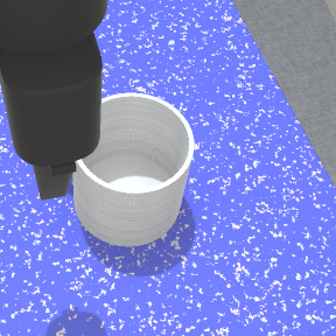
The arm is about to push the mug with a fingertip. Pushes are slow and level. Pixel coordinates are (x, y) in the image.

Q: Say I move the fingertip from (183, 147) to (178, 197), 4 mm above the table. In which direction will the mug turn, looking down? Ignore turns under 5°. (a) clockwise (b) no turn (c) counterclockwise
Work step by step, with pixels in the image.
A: In the image, it goes mostly down.
The center of mass is at (122, 173). Projected to the push's height, it's at (120, 192).
The push's line passes right of the center of mass.
Pushing down, right of the center of mass, turns it clockwise.
Answer: a
